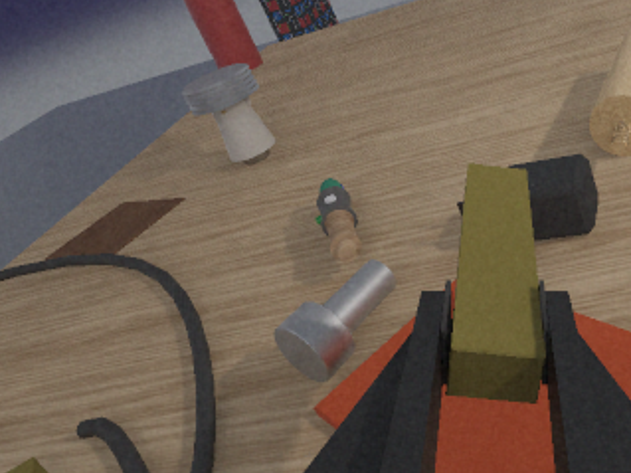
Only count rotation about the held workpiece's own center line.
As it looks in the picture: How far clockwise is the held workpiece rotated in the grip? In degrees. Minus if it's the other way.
7
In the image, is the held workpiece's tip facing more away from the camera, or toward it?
away
